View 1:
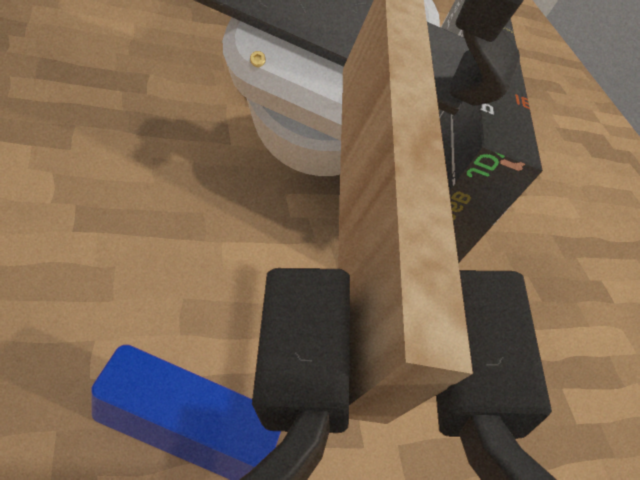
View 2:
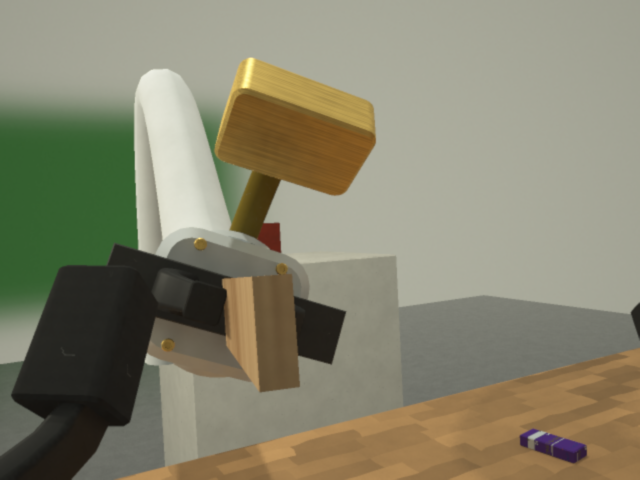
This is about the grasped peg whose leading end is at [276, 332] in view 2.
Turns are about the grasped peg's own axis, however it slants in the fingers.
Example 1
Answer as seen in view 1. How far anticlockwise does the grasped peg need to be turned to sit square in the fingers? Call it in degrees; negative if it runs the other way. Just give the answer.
20.9

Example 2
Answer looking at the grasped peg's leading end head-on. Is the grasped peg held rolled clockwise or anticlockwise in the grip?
anticlockwise
